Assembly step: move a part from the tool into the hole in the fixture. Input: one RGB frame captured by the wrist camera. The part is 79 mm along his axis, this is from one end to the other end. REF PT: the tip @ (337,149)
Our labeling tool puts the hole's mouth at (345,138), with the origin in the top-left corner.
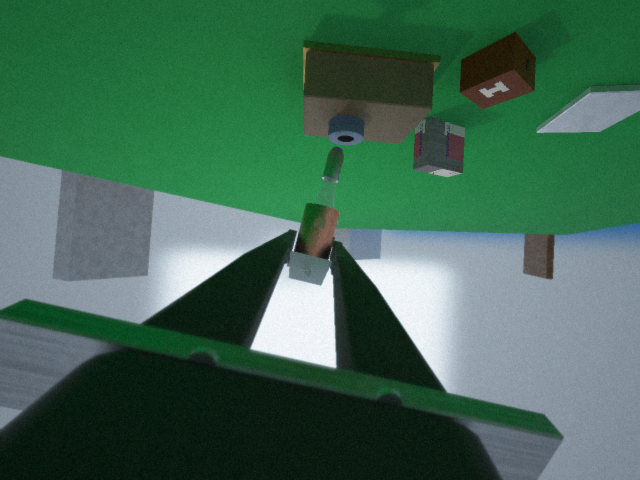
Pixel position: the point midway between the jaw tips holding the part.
(313,244)
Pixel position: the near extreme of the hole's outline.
(345,135)
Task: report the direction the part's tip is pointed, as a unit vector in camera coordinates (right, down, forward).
[0.24, -0.97, 0.08]
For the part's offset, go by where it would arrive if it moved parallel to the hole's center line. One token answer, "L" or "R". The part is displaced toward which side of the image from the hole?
L
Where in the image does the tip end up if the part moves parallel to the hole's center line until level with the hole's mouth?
(338,137)
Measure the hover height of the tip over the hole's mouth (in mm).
7 mm
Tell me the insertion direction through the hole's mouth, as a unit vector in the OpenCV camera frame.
[0.06, -1.00, 0.03]
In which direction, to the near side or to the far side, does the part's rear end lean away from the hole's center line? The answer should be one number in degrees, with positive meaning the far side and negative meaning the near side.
-3
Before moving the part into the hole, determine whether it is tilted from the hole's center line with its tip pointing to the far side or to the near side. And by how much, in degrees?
far side, 3 degrees
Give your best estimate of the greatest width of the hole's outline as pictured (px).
17 px
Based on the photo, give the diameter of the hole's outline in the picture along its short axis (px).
7 px
